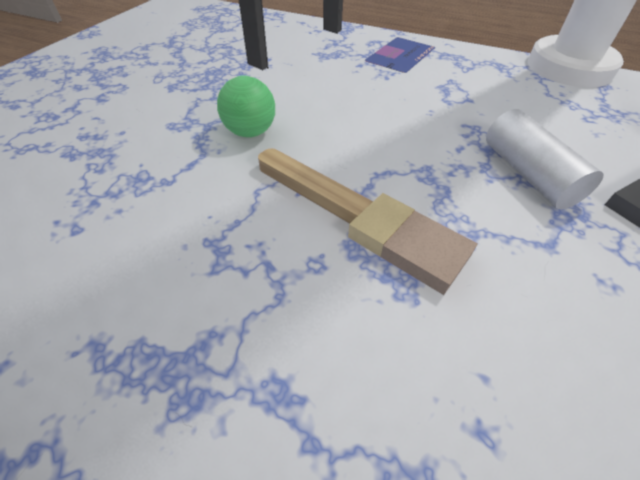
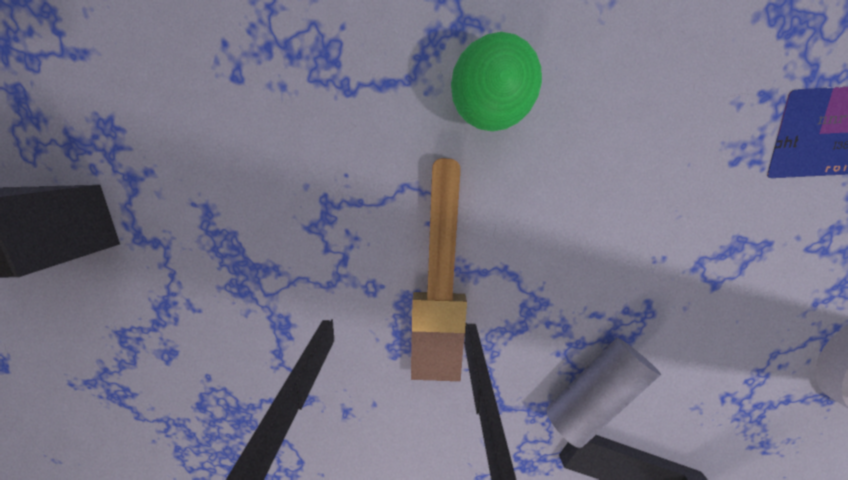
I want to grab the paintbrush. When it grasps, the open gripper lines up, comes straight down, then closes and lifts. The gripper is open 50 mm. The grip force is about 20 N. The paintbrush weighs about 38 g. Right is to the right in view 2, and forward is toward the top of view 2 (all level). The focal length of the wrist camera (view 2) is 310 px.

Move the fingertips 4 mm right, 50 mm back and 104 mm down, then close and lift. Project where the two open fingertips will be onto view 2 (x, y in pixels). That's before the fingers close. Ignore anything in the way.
(385, 308) and (452, 310)

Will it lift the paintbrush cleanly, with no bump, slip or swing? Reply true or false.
false

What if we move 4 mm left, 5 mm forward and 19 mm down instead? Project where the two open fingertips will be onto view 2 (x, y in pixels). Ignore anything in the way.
(336, 295) and (450, 298)

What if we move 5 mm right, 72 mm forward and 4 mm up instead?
(327, 131) and (492, 134)

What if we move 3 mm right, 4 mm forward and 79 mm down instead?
(376, 252) and (456, 253)

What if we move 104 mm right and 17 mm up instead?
(636, 363) and (792, 367)
